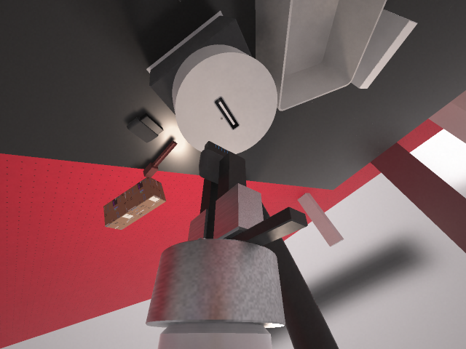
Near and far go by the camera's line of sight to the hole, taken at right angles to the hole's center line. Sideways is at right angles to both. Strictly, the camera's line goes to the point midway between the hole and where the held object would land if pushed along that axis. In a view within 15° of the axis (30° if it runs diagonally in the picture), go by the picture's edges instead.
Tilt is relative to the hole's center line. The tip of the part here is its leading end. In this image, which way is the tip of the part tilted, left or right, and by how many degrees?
Right, 19.1 degrees
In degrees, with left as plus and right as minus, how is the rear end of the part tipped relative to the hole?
+19.1°
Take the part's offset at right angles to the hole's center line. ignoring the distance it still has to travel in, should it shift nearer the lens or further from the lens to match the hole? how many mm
nearer the lens, 10.9 mm
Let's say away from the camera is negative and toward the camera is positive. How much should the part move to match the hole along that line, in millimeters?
+10.9 mm
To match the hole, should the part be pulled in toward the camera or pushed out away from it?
Pulled in
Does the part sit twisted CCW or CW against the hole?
It sits twisted 25.6° CCW.
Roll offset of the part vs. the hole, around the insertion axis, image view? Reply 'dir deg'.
ccw 25.6
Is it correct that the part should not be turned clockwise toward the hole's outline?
No
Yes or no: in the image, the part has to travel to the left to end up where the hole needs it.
No
